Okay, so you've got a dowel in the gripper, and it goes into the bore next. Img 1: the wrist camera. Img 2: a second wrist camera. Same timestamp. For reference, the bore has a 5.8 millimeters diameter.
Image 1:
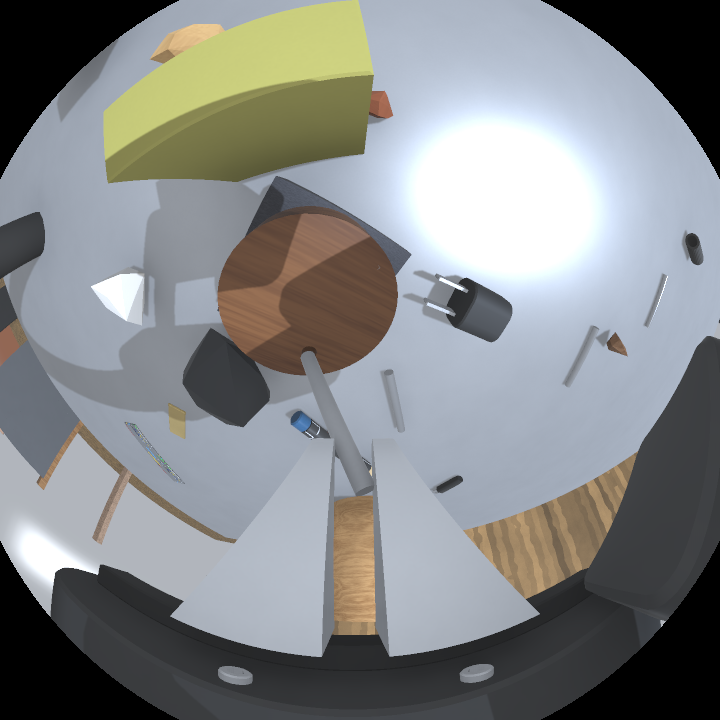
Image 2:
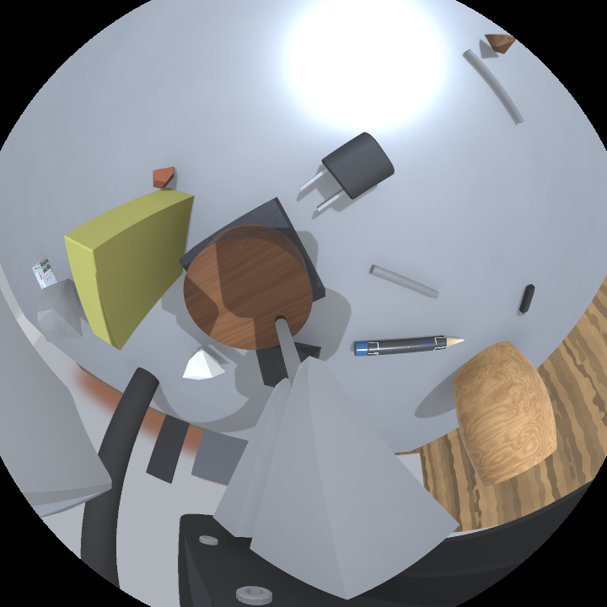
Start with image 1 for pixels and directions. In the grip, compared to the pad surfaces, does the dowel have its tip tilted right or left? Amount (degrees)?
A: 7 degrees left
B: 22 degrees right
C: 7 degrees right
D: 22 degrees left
D

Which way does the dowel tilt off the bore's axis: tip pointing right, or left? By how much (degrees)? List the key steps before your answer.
Tip at (307, 357)
50 mm back along its center line: (359, 478)
If it were straight, that would be at (312, 488)
The difference has a component of 48.3 px right
At about 4.05 px/mm, that's 48.3 / 4.05 = 11.9 mm
Its tail end leans asin(11.9 / 50) = 14° that way, so its tip points left
Answer: Left, 14 degrees

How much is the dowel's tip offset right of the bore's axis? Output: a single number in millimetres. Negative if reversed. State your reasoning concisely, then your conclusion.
Tip at (307, 357), bore at (309, 352)
Gap along the axis ≈ 2.0 mm
Pushed straight in, it lands at (307, 353)
Its miss has a component of 1.5 px left
Scale that way ≈ 2.62 px/mm
Offset = 1.5 / 2.62 = 0.6 mm
Answer: -0.6

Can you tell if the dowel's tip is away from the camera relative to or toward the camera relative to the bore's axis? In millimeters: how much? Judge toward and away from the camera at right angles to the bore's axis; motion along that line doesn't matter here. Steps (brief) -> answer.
Image 1: tip at (307, 357), bore at (309, 352)
Image 2: tip at (281, 323), bore at (280, 319)
Let g be the gap along the axis, d the offset away from image 1's camera, and s the offset to the right in image 1
s ≈ -0.6 mm
In image 1 it looks 1.8 mm out along the axis: 0.62 g + 0.78 d = 1.8
In image 2 it looks 0.2 mm across the axis (right is positive): 0.82 d + 0.57 s = 0.2
Solving: g = 2.1 mm, d = 0.7 mm
Answer: Away, 0.7 mm
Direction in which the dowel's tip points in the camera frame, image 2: [-0.22, -0.36, 0.91]
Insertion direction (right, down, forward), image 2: [-0.10, -0.55, 0.83]
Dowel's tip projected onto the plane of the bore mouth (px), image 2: (281, 321)
